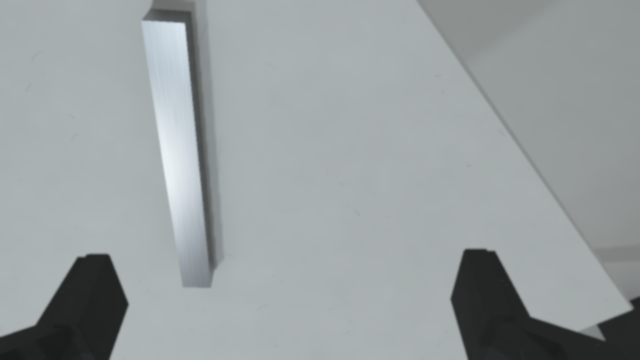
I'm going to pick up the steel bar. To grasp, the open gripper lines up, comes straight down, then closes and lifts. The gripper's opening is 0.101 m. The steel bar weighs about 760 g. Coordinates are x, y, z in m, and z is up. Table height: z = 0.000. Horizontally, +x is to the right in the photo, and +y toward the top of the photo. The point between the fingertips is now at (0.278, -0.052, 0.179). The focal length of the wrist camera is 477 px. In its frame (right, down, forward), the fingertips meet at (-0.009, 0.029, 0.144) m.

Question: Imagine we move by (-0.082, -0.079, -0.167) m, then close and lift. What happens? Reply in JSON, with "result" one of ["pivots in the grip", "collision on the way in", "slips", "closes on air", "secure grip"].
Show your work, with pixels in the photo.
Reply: Open fingertips: (103, 164) and (253, 162)
Their height above the table: 0.013 m
Way in: clear.
The fingers overlap it by 0.007 m from their tips.
Width at the pads: 0.023 m
Once gripped, the pads press on it head-on.
Weight: about 760 g
Center of mass: (186, 174), 0.011 m horizontally from the middle of where it's gripped
The pads can hold that.
Answer: {"result": "secure grip"}
